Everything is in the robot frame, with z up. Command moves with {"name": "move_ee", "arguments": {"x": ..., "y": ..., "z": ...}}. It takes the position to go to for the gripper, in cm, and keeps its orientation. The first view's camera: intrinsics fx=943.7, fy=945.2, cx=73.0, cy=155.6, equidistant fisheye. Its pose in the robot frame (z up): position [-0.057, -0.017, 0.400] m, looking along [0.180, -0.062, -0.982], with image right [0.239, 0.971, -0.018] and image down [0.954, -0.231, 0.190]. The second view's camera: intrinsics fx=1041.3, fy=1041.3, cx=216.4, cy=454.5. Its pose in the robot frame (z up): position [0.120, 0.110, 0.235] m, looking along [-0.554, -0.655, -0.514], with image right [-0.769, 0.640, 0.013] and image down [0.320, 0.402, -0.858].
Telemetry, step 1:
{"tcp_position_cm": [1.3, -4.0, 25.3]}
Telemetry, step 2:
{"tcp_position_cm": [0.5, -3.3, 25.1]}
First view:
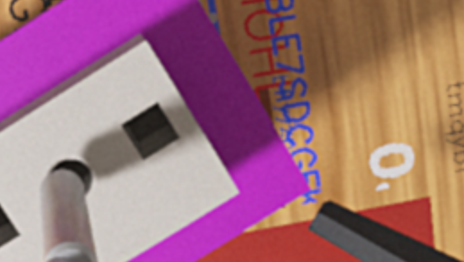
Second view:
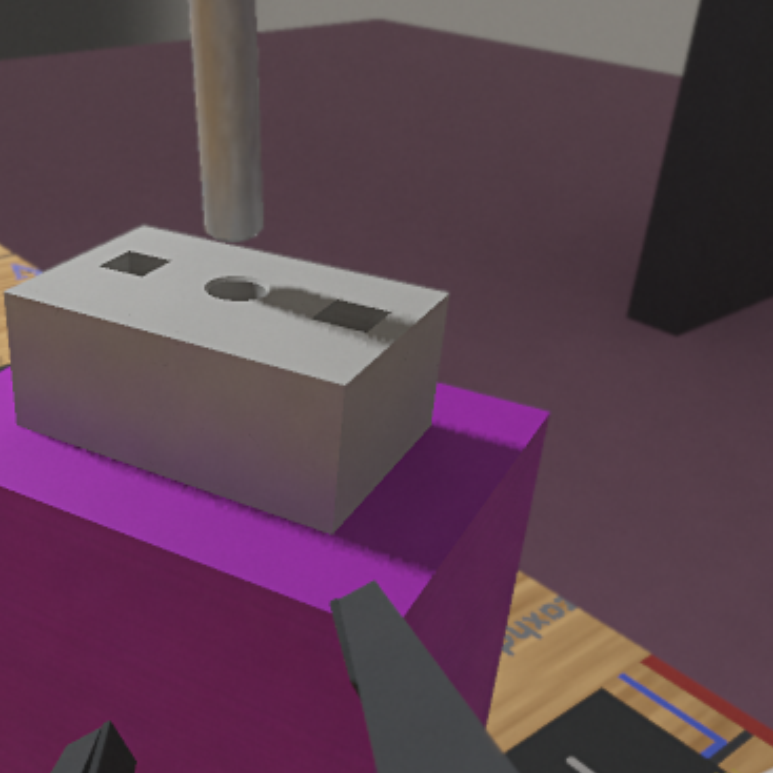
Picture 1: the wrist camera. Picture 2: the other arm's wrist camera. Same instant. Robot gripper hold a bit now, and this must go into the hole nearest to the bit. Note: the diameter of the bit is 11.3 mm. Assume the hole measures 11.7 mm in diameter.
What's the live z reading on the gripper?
25.1 cm
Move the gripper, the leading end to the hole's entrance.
{"name": "move_ee", "arguments": {"x": 0.6, "y": -3.1, "z": 24.0}}
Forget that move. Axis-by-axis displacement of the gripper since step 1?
[-0.8, 0.7, -0.2]
